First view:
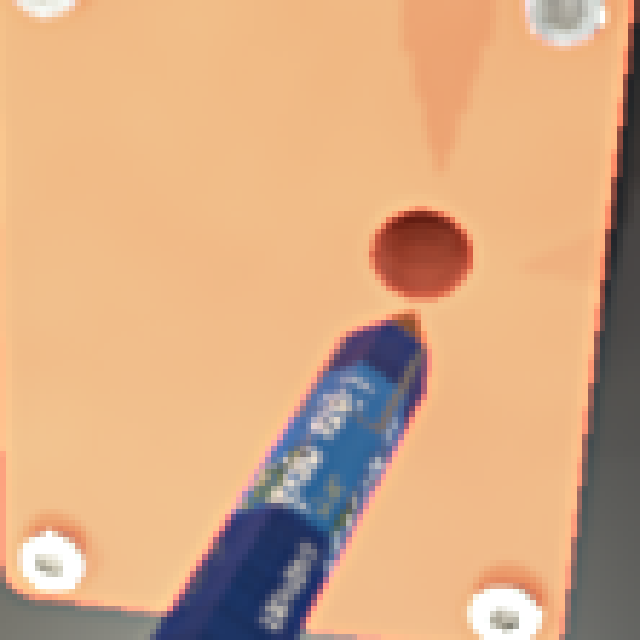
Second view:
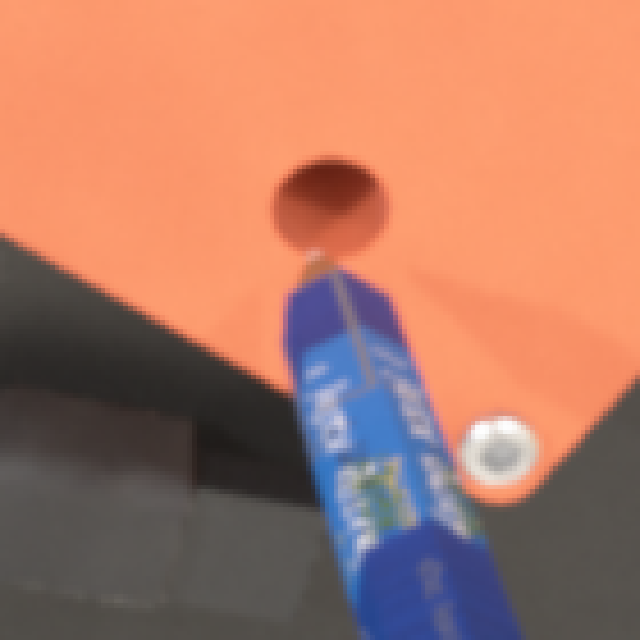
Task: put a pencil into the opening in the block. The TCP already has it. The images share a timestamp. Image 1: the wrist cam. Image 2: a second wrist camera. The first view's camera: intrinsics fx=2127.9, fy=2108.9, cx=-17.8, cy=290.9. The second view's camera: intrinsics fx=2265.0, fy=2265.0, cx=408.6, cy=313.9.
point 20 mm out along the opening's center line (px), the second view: (341, 354)

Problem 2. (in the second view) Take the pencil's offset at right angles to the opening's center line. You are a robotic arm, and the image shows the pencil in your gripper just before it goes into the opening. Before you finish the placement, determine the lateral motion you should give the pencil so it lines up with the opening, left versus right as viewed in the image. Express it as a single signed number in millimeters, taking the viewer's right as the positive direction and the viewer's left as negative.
+1.5 mm

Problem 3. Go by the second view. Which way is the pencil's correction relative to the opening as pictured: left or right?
Right
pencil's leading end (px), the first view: (413, 313)
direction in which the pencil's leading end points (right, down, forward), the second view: [-0.18, -0.45, 0.87]
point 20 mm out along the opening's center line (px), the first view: (404, 352)
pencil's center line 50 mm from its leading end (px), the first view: (251, 595)
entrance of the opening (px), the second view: (330, 209)

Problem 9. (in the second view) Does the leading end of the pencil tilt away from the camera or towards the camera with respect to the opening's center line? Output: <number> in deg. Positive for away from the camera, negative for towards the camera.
6

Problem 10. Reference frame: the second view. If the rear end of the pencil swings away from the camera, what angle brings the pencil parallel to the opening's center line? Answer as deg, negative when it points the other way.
6

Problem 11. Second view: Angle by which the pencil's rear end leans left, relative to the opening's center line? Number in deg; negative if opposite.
-7

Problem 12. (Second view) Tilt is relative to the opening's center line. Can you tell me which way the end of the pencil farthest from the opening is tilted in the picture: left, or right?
Right
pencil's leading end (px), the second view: (314, 256)
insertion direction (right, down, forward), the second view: [-0.07, -0.55, 0.83]

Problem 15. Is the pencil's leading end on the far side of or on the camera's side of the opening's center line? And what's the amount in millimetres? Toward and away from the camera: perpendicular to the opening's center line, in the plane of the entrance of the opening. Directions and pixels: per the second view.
camera's side, 1.2 mm
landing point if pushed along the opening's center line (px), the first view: (420, 274)
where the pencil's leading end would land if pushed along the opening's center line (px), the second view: (310, 197)
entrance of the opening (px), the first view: (421, 255)

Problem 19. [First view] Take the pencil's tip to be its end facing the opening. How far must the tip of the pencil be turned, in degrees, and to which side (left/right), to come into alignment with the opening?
9 degrees, left

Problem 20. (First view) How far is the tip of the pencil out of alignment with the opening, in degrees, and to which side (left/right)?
9 degrees, right
